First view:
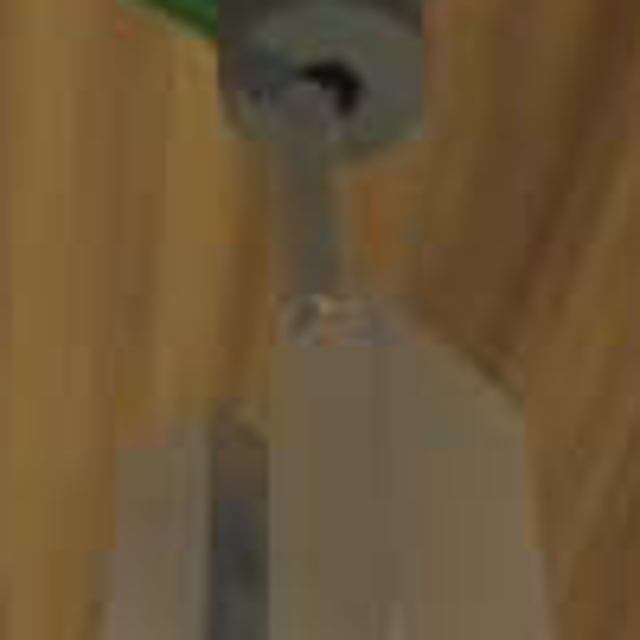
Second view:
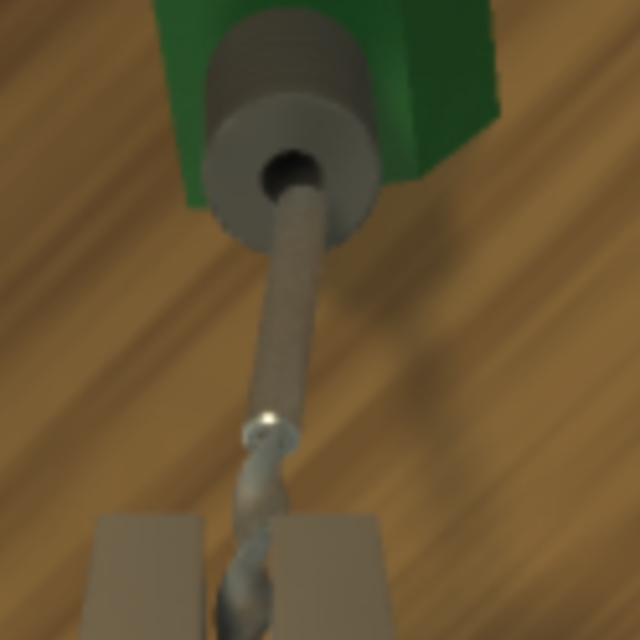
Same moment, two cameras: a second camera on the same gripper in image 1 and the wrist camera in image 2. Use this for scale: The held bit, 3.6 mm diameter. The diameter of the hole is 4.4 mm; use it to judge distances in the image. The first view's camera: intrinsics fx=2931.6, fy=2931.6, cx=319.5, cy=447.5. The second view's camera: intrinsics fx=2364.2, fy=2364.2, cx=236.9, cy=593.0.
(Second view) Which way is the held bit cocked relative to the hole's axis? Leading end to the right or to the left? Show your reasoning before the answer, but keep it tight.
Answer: Leading end at [304, 203]
30 mm back along its center line: [262, 494]
If it were straight, that would be at [315, 423]
The difference has a component of 57.2 px to the left
At about 16.78 px/mm, that's 57.2 / 16.78 = 3.4 mm
Its tail end leans asin(3.4 / 30) = 7° that way, so its leading end points to the right
So: right
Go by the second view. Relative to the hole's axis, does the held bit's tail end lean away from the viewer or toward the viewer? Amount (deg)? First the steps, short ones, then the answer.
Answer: If it were straight, the held bit would be seen about 25° from end-on
It's seen about 36° from end-on
Its tail end leans 36 - 25 = 11° away from the viewer, so its leading end points toward the viewer
So: 11 deg away
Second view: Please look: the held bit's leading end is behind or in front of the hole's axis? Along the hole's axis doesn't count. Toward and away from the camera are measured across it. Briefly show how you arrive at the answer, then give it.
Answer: The second view: leading end at [304, 203], hole at [291, 179]
The first view: leading end at [305, 106], hole at [326, 90]
Let g be the gap along the axis, d the offset away from the second view's camera, and s the offset to the right in the second view
s ≈ 0.8 mm
In the second view it looks 1.7 mm out along the axis: 0.42 g + 0.91 d = 1.7
In the first view it looks 0.7 mm out along the axis: 0.62 g - 0.59 d + 0.52 s = 0.7
Solving: g = 1.6 mm, d = 1.2 mm
So: behind
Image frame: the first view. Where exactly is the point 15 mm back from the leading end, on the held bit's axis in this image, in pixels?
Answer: [310, 232]
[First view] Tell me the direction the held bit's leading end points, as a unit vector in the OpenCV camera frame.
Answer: [-0.02, -0.55, 0.83]
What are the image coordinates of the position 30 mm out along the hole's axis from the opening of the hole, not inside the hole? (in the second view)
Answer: [301, 393]
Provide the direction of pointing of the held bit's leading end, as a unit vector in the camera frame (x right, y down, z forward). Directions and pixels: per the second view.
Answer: [0.10, -0.70, 0.71]
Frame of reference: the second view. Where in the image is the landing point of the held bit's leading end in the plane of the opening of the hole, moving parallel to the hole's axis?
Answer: [303, 193]
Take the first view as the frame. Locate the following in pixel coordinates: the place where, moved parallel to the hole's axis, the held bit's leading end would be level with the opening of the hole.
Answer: [303, 88]
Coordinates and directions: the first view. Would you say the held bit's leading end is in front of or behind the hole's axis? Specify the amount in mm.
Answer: 0.3 mm in front
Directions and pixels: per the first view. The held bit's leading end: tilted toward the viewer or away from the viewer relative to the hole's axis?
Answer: away
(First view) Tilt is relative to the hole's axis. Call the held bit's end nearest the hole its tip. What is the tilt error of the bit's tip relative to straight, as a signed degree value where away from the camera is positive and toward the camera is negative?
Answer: +12°
